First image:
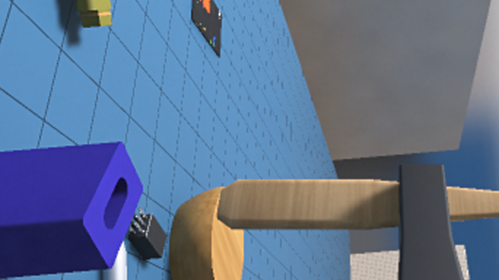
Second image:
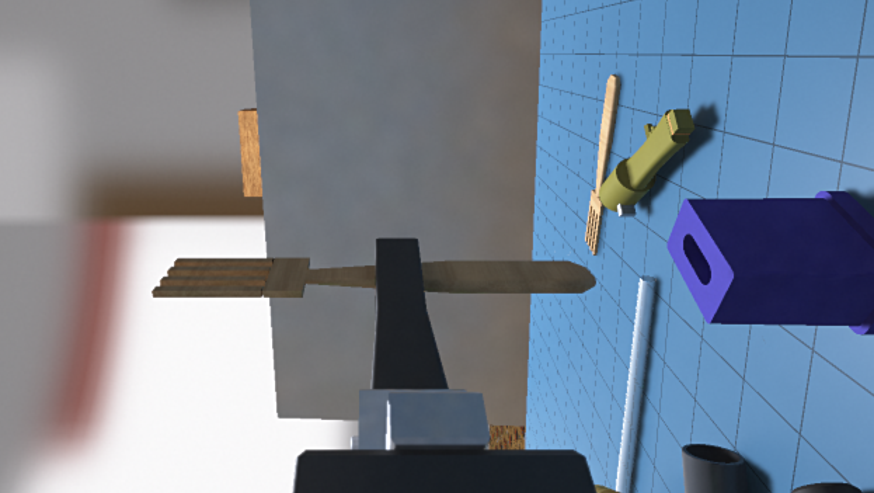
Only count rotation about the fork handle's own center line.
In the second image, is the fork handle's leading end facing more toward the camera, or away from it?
away

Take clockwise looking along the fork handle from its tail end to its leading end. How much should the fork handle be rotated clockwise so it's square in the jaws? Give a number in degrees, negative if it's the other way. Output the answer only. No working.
21

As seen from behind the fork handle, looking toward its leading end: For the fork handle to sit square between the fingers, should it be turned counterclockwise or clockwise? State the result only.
clockwise

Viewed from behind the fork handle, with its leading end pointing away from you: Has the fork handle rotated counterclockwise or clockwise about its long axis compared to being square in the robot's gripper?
counterclockwise

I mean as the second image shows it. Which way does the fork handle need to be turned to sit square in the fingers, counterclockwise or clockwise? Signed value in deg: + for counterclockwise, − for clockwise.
-21
